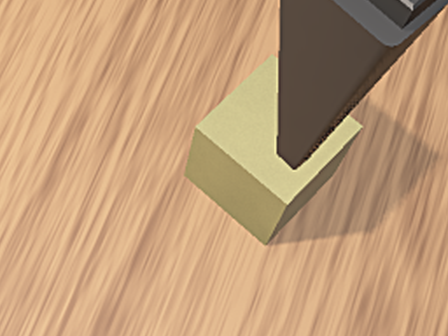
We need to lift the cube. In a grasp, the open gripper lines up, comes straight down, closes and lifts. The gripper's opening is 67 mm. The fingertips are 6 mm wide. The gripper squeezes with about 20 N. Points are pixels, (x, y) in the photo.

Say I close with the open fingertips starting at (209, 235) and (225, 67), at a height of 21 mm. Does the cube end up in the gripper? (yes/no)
no
